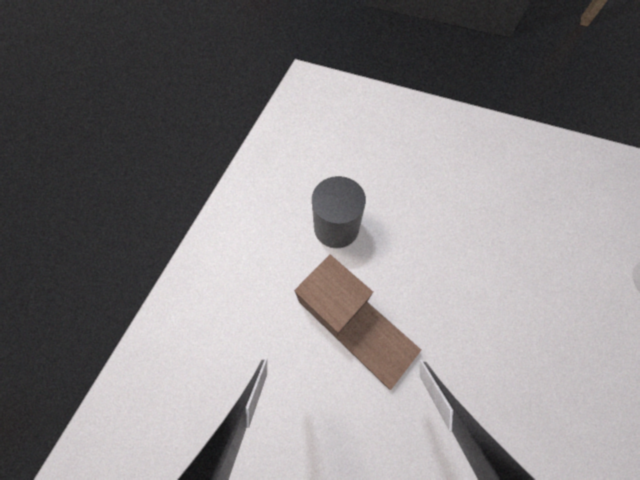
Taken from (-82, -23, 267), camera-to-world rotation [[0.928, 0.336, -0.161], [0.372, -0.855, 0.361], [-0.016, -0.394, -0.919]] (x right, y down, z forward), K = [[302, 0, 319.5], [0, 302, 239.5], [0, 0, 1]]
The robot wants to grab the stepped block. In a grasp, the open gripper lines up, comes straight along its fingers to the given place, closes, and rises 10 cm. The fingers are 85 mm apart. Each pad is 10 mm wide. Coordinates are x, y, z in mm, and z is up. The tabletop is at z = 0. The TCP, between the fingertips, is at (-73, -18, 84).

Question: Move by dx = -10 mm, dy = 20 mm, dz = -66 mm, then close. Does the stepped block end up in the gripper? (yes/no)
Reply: no

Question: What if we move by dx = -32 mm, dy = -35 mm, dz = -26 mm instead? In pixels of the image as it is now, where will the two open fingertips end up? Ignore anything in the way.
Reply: (202, 402) and (340, 404)

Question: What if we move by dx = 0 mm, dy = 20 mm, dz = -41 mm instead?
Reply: (289, 338) and (409, 339)

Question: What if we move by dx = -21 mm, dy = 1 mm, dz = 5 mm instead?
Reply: (233, 348) and (385, 349)

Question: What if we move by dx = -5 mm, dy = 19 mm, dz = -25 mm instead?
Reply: (279, 334) and (407, 336)
